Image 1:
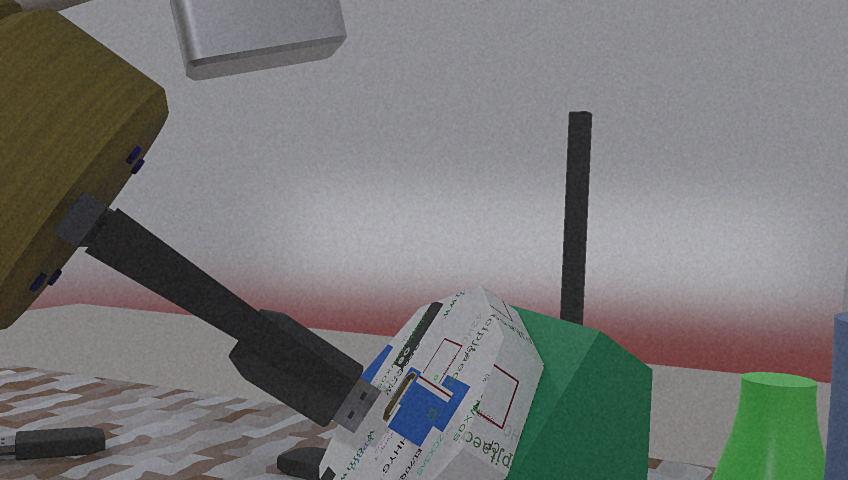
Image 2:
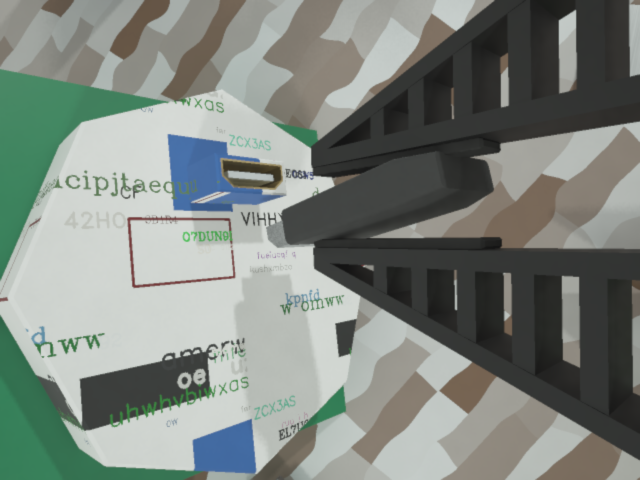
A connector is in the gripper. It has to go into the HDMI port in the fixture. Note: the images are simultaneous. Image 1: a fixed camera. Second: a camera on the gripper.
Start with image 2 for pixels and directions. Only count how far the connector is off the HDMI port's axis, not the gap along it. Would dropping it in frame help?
No
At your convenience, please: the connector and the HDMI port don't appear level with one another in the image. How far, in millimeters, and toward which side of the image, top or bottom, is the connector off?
Toward the bottom, 14.8 mm
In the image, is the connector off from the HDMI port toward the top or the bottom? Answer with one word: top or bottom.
bottom
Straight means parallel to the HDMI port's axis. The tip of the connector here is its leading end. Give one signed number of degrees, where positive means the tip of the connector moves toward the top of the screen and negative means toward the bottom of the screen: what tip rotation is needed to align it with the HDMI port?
6
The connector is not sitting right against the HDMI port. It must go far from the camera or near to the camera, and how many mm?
Near to the camera, by 5.1 mm.
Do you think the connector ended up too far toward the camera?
No
